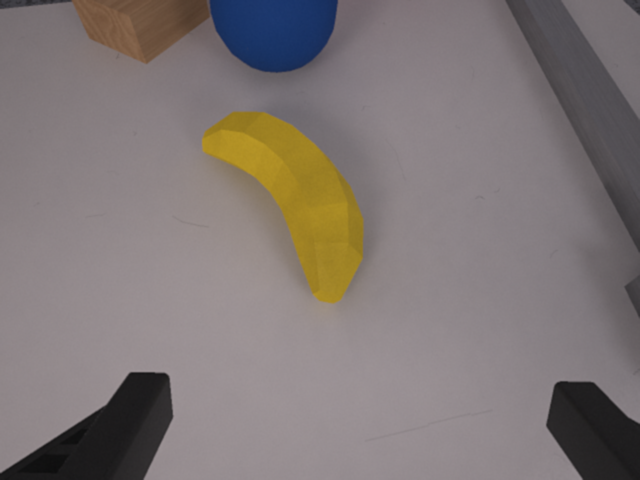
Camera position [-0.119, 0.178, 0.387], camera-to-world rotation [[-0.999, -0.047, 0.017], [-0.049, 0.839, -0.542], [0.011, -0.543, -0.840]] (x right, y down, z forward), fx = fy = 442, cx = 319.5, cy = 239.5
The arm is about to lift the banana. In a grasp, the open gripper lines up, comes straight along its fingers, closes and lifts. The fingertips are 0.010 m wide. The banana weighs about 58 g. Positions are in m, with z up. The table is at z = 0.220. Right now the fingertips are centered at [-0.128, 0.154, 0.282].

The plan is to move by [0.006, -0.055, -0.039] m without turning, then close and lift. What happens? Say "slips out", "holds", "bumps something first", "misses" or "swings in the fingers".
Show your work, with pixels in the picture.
Open fingertips: [219, 269] and [451, 274]
Their height above the table: 0.023 m
Way in: clear.
Between the pads: nothing. They close 0.008 m short of it.
Answer: misses

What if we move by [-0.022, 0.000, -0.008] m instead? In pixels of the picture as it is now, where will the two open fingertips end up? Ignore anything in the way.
[271, 409] and [625, 417]

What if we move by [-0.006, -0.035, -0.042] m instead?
[244, 323] and [490, 328]

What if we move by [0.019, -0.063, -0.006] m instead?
[162, 193] and [433, 198]

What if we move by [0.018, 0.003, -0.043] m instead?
[151, 437] and [430, 443]

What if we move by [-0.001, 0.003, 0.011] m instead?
[158, 397] and [580, 406]

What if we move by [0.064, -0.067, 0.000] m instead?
[20, 164] and [294, 170]

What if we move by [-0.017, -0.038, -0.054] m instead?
[279, 328] and [507, 333]
